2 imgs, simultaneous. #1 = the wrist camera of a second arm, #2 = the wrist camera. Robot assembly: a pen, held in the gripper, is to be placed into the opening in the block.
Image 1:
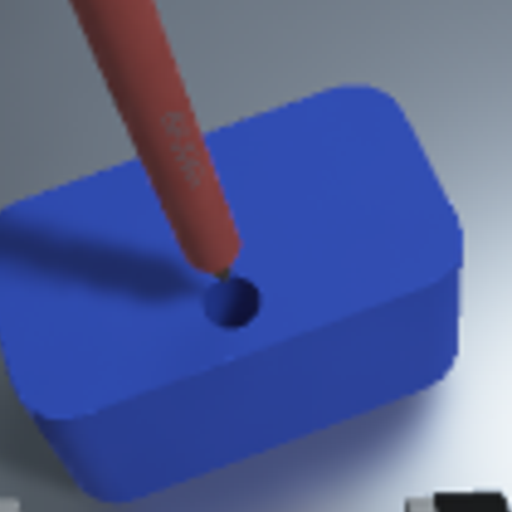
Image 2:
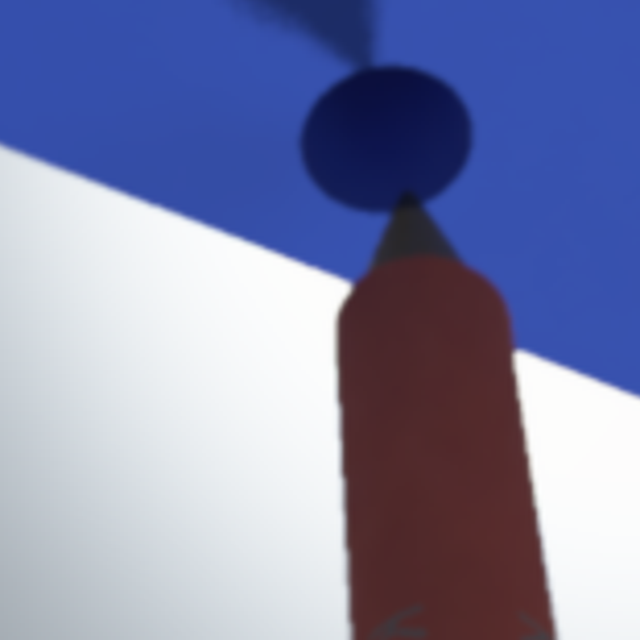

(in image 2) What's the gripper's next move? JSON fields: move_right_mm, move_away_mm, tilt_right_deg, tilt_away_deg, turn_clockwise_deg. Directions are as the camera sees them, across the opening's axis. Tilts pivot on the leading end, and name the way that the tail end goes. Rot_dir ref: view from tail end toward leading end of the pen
{"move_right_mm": -0.5, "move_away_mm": 0.5, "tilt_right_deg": 4, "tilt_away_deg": 1, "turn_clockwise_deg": 0}
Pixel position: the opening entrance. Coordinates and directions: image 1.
[232, 302]
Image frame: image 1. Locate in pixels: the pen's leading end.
[225, 280]
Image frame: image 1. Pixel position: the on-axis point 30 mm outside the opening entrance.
[208, 218]
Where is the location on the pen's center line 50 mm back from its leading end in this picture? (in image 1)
[165, 133]
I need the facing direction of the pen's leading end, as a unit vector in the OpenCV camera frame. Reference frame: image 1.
[0.09, 0.48, 0.88]
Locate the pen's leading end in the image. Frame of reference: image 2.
[407, 197]
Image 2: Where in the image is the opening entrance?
[386, 140]
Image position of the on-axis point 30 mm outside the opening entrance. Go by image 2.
[452, 445]
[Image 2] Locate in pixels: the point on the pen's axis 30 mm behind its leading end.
[441, 525]
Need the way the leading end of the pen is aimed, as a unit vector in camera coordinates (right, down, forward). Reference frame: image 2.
[0.05, -0.48, 0.87]
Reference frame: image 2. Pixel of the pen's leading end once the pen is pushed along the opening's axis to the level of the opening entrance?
[393, 131]
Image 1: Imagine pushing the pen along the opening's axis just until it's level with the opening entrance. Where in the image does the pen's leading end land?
[230, 299]
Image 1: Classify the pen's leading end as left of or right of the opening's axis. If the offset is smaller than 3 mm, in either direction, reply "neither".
neither
